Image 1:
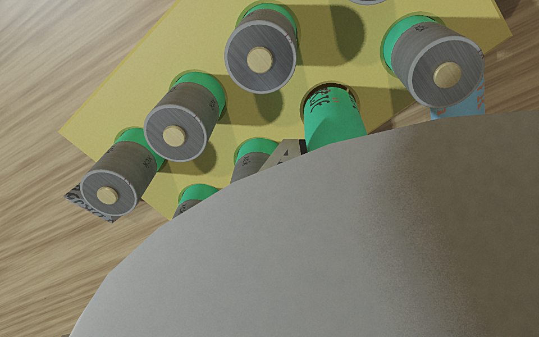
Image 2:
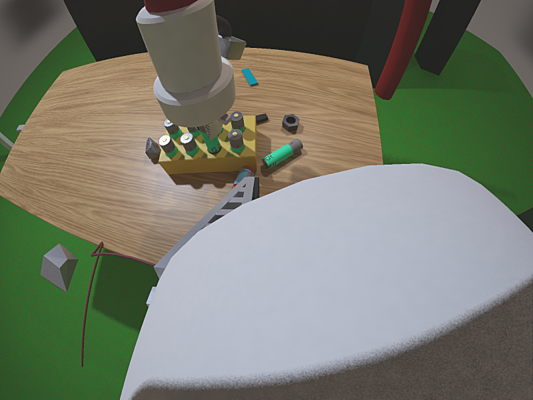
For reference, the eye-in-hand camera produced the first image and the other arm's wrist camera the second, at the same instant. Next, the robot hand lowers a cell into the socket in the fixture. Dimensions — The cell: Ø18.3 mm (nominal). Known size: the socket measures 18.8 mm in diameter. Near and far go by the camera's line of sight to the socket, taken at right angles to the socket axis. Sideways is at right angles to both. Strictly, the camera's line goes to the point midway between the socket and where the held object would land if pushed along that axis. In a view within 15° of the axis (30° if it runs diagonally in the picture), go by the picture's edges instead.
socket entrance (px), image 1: (329, 110)
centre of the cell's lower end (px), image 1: (330, 112)
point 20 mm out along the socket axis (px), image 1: (335, 135)
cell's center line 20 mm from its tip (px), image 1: (335, 138)
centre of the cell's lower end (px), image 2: (214, 147)
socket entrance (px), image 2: (214, 148)
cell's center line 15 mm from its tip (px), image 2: (211, 141)
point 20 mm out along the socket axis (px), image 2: (211, 139)
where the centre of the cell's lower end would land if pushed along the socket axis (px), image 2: (214, 148)
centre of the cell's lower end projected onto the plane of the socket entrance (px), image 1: (329, 110)
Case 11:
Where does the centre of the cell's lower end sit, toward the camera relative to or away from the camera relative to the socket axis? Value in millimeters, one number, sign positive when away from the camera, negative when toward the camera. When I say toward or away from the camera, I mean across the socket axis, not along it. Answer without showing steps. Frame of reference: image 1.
0
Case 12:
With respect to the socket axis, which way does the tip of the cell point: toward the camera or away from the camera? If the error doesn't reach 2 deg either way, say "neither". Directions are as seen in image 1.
neither
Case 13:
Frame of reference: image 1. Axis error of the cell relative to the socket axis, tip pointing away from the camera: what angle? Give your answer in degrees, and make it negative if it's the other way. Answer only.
-1
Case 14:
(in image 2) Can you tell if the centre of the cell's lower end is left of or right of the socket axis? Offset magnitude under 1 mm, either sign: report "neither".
neither
